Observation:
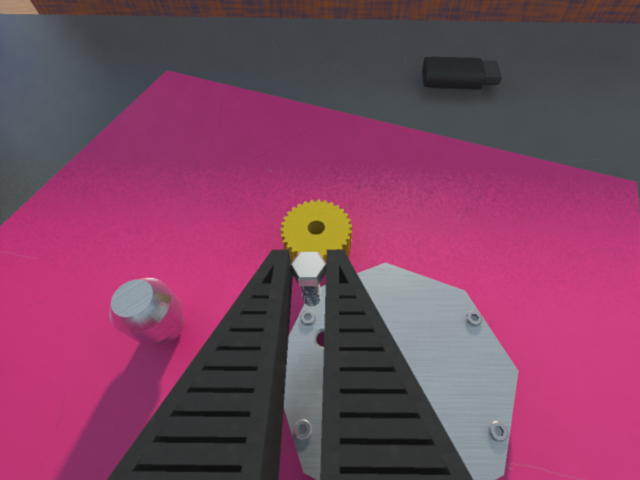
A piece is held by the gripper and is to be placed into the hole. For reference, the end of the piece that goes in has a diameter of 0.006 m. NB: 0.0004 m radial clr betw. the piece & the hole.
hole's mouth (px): [323, 338]
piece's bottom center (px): [312, 298]
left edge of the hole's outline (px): [315, 339]
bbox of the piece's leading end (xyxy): [303, 291, 320, 306]
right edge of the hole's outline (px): [331, 337]
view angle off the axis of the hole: 17°
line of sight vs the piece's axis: 26°
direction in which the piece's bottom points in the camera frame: [0.00, 0.57, 0.82]
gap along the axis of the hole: 37 mm
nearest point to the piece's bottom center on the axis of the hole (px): [320, 304]
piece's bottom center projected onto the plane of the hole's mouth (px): [317, 333]
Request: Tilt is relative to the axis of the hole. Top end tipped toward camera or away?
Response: away
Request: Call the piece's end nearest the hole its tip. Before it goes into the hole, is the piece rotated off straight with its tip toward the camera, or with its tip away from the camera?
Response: It's rotated with its tip toward the camera.
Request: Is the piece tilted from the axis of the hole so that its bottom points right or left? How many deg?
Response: 1° left
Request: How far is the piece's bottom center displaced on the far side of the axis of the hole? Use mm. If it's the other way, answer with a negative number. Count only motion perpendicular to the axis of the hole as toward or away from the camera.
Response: 2
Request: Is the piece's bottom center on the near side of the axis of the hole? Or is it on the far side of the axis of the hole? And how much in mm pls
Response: 2 mm to the far side
